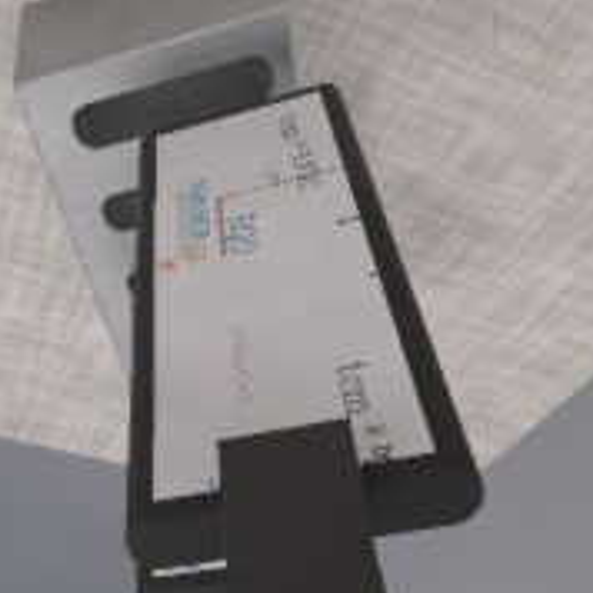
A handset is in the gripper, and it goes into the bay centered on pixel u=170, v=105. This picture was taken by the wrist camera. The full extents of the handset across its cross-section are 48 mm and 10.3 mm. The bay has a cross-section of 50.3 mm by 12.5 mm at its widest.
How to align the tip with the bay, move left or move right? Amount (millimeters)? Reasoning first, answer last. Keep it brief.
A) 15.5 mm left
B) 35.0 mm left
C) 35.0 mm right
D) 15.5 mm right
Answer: Tip at (238, 127), bay at (170, 105)
Gap along the axis ≈ 10.4 mm
Pushed straight in, it lands at (234, 103)
Its miss has a component of 64.1 px right
Scale that way ≈ 4.14 px/mm
Offset = 64.1 / 4.14 = 15.5 mm
Final answer: A

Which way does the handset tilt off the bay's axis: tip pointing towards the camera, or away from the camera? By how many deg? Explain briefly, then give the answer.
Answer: If it were straight, the handset would be seen about 32° from end-on
It's seen about 23° from end-on
Its tail end leans 32 - 23 = 9° towards the camera, so its tip points away from the camera
Final answer: away, 9°

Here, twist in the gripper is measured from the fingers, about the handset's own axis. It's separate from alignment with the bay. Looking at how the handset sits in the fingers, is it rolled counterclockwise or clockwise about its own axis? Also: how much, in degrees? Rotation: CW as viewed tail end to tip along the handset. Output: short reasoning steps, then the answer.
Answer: Across its tip, its midline runs from (145, 153) to (336, 100)
Square in the fingers, that would run from (145, 153) to (336, 100)
So it's rolled about 0°
Final answer: 0°

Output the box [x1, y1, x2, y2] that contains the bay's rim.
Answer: [72, 56, 274, 149]

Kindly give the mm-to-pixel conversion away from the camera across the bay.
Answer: 3.9

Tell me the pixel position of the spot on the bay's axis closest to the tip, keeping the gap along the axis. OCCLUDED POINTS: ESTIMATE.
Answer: (172, 129)

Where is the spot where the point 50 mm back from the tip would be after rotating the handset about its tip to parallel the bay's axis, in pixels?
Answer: (257, 266)
